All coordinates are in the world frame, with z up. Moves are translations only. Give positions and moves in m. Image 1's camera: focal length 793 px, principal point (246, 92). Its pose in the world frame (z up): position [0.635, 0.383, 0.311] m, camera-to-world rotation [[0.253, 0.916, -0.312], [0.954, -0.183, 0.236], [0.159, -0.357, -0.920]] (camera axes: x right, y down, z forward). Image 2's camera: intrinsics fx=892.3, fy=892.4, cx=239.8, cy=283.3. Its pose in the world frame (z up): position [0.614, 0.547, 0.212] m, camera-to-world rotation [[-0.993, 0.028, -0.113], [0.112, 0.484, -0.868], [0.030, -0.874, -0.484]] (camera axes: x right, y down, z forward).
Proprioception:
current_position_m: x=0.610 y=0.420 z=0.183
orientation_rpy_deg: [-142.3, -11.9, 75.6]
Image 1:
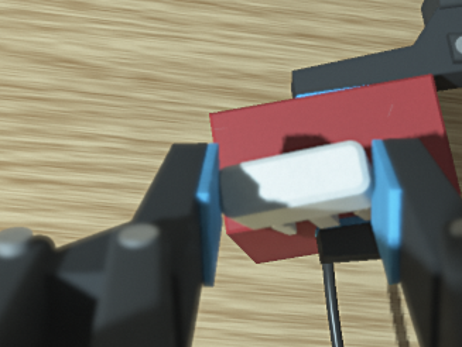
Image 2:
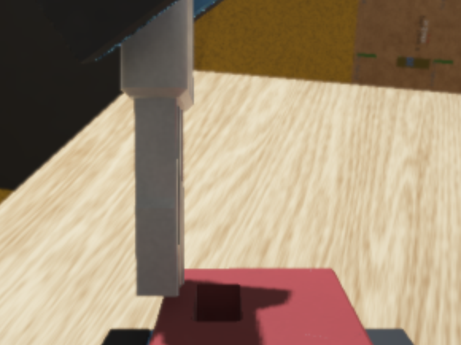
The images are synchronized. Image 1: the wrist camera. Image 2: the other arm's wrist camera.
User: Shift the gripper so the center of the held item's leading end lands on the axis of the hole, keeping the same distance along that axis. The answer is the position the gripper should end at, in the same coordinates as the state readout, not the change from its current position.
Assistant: x=0.602 y=0.421 z=0.183
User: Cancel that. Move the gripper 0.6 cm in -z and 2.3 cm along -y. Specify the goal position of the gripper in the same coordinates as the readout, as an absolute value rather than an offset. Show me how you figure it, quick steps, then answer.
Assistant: Now at x=0.610 y=0.420 z=0.183
Move by x=0.000 y=-0.023 z=-0.006
x: 0.610 + 0.000 = 0.610
y: 0.420 - 0.023 = 0.397
z: 0.183 - 0.006 = 0.177
Answer: x=0.610 y=0.397 z=0.177
